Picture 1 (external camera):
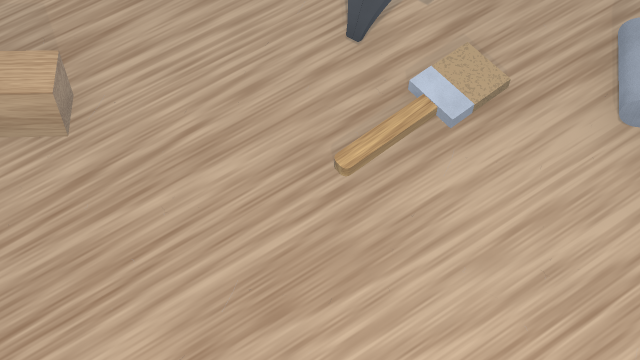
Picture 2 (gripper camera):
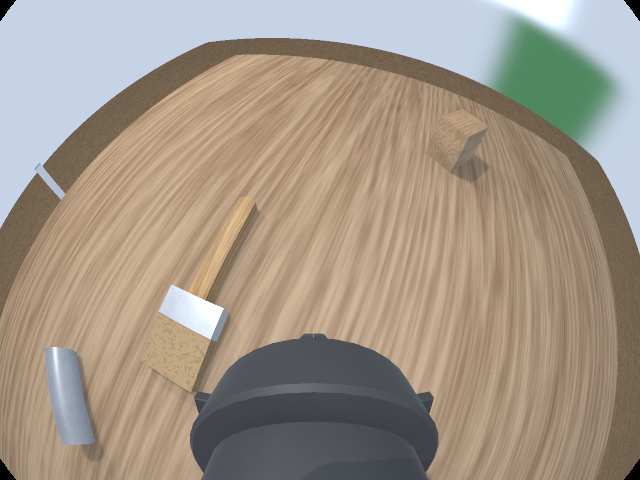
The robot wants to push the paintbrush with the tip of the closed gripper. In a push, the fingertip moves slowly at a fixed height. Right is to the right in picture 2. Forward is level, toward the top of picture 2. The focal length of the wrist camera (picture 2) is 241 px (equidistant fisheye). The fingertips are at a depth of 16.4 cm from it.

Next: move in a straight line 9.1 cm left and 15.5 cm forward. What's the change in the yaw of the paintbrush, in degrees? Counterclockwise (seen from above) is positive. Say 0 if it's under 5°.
14

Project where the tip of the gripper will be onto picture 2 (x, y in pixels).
[231, 179]

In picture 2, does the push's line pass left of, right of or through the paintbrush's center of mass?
Right of it
